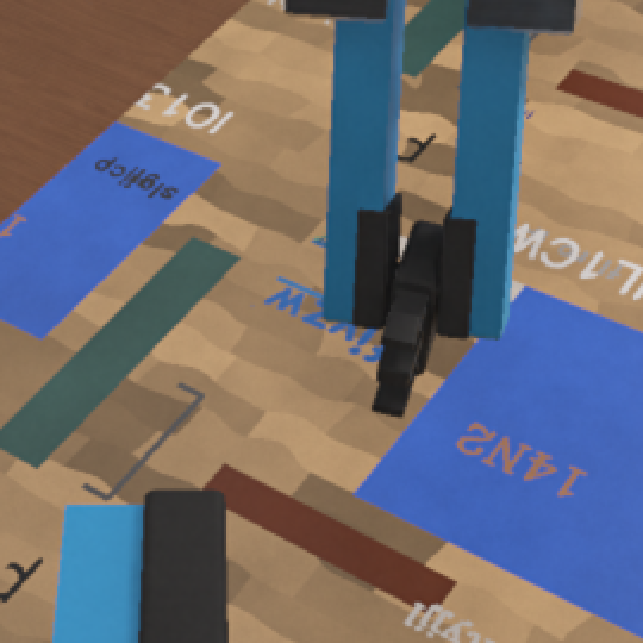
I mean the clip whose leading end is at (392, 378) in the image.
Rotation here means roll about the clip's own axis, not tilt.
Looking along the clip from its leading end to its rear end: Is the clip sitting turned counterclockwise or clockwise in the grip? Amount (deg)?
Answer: 7° clockwise

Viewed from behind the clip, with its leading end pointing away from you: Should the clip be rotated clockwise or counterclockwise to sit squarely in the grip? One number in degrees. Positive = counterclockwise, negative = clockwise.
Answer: -7

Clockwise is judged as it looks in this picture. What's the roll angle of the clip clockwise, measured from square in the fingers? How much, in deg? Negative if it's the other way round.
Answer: 7

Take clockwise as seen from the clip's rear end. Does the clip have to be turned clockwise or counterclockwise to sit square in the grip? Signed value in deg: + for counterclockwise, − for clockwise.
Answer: -7
